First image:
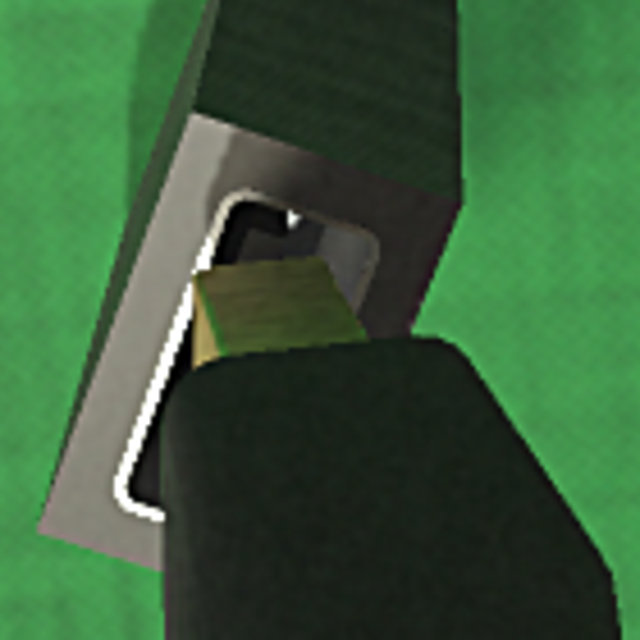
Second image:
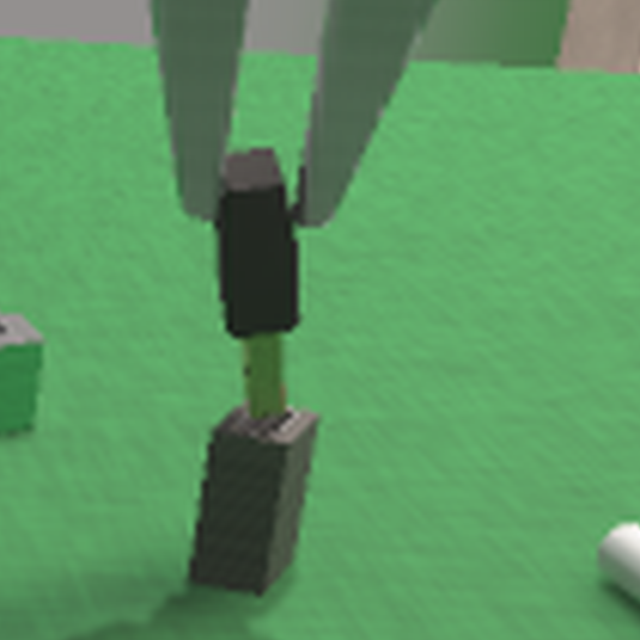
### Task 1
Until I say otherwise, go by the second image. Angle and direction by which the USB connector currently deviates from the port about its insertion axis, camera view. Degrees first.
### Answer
20° counterclockwise

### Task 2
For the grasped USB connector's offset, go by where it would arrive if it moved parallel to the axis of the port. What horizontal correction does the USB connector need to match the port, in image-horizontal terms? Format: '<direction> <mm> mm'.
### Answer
right 0.9 mm

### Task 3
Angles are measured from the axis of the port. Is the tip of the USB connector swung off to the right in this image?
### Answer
Yes.

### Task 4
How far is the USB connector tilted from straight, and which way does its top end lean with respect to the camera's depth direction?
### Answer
17 degrees, top end toward the camera
